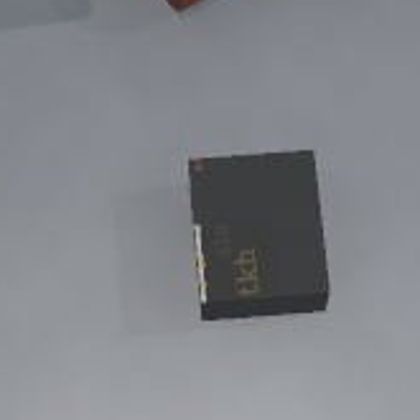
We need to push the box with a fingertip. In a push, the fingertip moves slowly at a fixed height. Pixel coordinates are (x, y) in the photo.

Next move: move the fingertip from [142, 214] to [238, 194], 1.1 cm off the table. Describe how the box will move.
It slides, and turns clockwise by about 30° (seen from above).
